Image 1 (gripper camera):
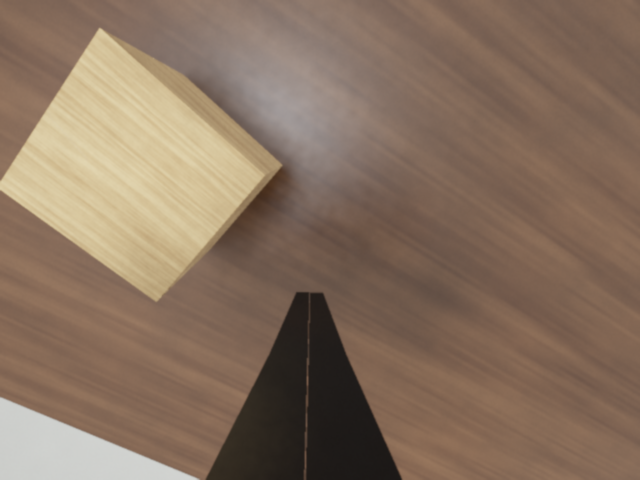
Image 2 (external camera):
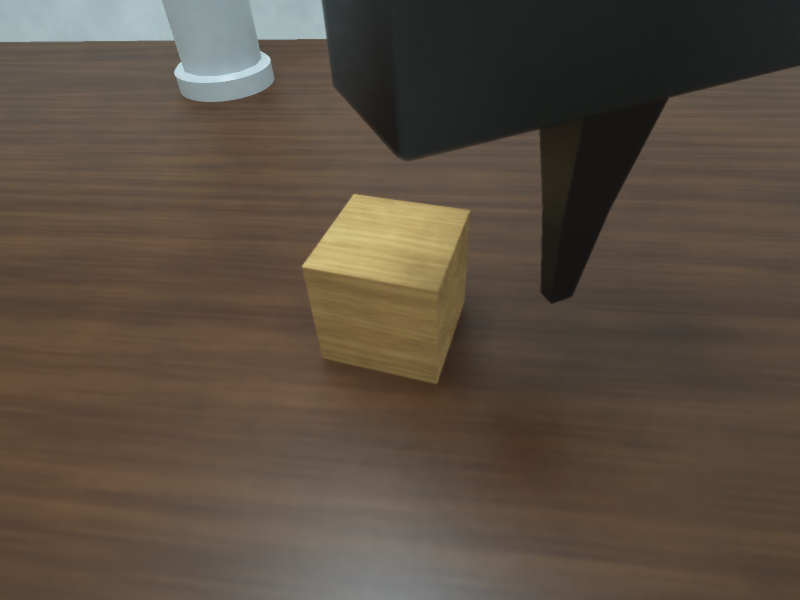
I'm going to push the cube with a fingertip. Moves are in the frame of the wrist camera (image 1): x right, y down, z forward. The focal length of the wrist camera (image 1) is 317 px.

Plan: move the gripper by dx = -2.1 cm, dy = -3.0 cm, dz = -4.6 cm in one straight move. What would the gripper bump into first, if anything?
Nothing

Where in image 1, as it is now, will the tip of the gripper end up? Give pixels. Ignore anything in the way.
(213, 206)
